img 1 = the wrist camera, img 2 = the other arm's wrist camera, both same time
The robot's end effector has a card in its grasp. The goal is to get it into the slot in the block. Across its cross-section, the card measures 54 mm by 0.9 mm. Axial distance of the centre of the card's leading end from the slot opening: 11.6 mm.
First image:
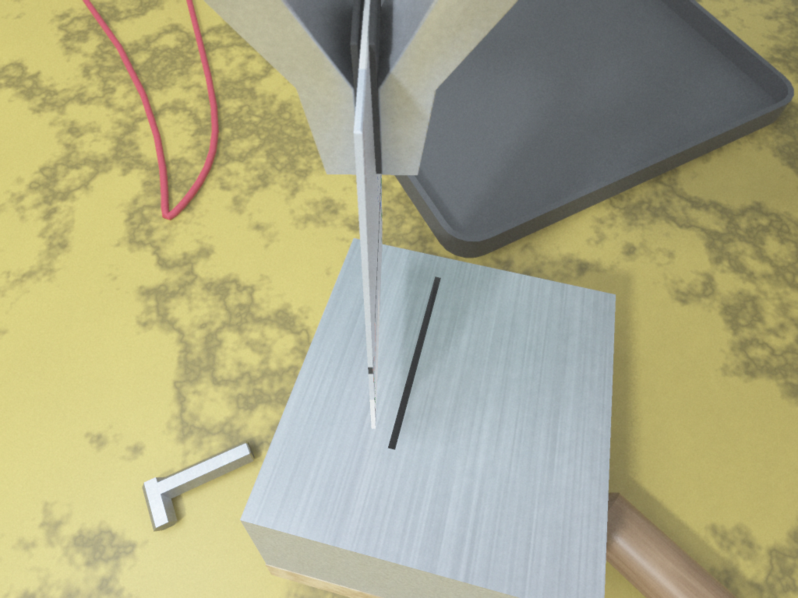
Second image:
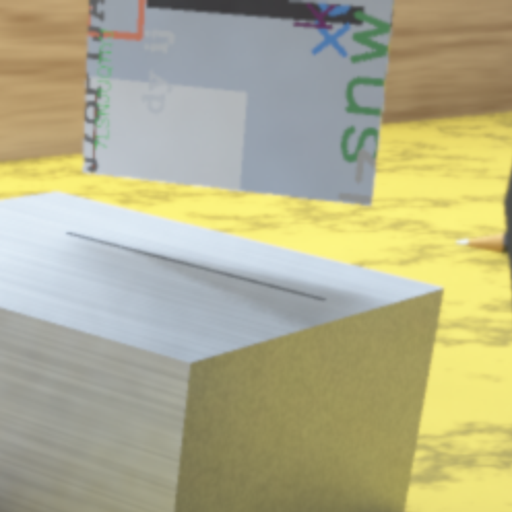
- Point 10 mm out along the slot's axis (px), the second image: (196, 206)
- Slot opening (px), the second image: (190, 264)
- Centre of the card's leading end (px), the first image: (377, 326)

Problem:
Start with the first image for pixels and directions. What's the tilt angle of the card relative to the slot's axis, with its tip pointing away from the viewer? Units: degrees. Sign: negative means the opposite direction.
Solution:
3

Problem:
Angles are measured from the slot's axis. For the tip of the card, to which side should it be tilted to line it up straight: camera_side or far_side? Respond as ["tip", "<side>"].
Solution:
["tip", "camera_side"]
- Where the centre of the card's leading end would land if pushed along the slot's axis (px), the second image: (216, 255)
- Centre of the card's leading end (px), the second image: (223, 188)
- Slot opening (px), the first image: (417, 354)
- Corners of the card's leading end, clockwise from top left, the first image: (379, 246), (382, 246), (375, 423), (371, 423)
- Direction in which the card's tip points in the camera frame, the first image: [-0.02, 0.55, 0.84]
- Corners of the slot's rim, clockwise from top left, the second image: (66, 233), (72, 232), (325, 298), (319, 300)
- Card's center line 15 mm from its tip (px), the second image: (230, 98)
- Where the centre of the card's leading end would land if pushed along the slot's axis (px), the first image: (377, 350)

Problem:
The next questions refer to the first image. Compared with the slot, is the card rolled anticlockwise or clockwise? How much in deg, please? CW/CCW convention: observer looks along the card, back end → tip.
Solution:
Anticlockwise, 13°

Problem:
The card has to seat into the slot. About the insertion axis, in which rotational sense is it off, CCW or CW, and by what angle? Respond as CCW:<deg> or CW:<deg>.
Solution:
CCW:13
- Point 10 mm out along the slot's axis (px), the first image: (419, 334)
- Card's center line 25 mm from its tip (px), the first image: (375, 267)

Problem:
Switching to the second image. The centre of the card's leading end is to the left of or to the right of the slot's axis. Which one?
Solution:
Right

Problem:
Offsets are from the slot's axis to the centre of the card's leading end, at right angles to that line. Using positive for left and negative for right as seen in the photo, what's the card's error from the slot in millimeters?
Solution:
-4 mm

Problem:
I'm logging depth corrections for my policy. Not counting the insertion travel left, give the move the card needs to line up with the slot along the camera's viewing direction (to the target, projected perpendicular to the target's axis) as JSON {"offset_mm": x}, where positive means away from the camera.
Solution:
{"offset_mm": -10}

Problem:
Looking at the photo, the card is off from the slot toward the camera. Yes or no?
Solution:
No
